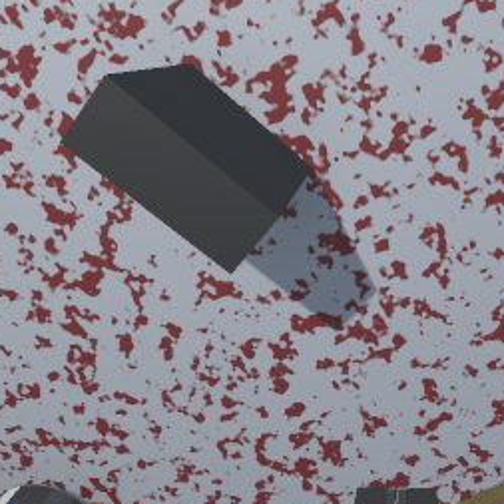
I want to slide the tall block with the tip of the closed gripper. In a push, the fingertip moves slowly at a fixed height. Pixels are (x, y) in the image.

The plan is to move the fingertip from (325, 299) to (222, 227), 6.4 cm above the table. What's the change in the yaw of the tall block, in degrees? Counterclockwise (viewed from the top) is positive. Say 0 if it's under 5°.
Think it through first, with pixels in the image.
In the image, it goes mostly left.
The center of mass is at (208, 157). Projected to the push's height, it's at (194, 166).
The push's line passes below the center of mass.
Pushing left, below the center of mass, turns it clockwise.
Answer: -13
